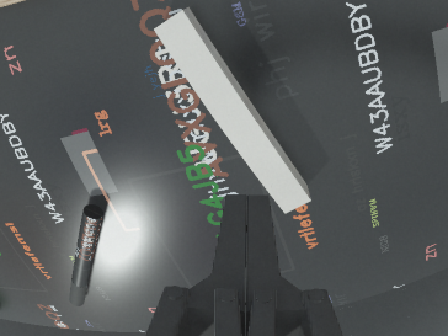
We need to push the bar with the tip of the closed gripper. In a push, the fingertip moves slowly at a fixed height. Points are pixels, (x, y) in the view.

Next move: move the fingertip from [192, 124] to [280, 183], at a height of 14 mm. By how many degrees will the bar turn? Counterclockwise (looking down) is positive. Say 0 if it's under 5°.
9
